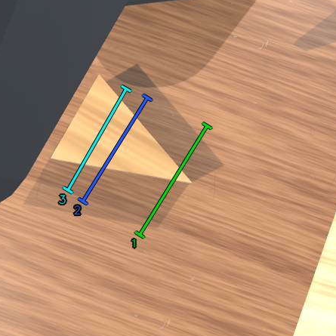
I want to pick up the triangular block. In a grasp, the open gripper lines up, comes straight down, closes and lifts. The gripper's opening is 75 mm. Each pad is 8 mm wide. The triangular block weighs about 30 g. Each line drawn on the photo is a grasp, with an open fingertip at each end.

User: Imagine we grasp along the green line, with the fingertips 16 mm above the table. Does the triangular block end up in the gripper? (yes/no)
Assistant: yes
